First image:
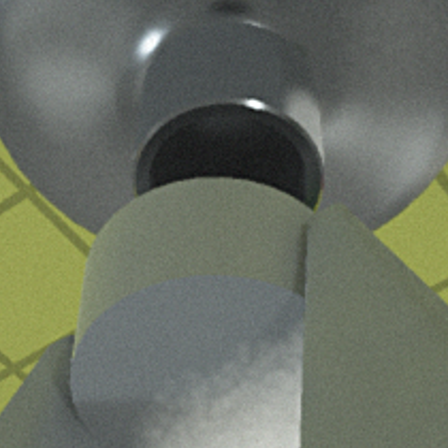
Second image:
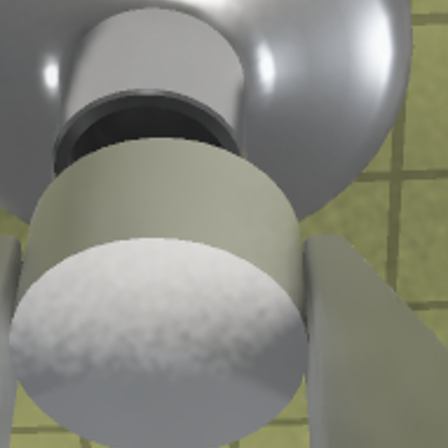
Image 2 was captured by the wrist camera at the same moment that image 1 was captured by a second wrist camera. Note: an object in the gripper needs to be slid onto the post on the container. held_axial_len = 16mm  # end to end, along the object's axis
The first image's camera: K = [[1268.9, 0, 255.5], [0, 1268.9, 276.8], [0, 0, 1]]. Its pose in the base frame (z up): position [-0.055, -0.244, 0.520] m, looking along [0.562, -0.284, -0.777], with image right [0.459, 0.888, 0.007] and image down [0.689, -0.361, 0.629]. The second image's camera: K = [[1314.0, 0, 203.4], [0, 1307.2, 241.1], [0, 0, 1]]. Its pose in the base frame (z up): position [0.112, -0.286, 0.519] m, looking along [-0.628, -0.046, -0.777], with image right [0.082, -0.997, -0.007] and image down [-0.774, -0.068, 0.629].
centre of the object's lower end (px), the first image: [216, 284]
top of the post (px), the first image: [228, 183]
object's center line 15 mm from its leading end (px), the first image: [215, 377]
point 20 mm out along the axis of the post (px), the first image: [226, 290]
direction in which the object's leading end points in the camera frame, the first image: [-0.02, -0.63, 0.78]
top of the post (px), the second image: [148, 174]
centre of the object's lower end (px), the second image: [165, 248]
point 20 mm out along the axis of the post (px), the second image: [141, 285]
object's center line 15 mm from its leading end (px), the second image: [159, 343]
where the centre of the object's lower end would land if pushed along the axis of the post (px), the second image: [169, 162]
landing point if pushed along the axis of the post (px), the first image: [218, 201]
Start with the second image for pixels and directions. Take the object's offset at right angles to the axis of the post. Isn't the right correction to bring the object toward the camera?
No
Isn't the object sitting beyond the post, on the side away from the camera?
No
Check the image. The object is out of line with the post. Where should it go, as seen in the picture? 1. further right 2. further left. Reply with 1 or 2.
2
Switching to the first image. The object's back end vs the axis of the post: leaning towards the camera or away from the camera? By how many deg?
0°
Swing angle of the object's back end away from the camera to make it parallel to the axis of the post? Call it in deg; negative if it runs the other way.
0
